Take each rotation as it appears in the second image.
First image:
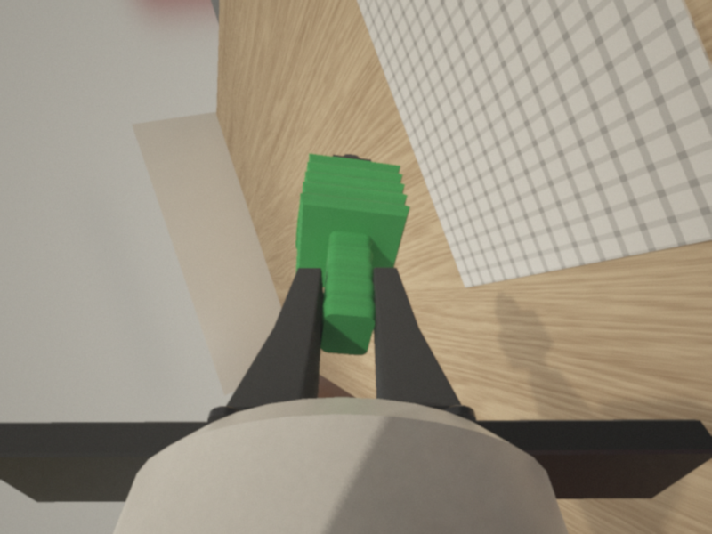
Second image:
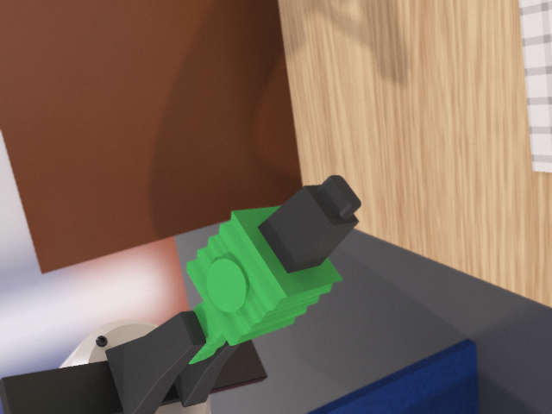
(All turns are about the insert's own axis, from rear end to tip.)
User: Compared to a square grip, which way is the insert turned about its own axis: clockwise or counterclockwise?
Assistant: counterclockwise
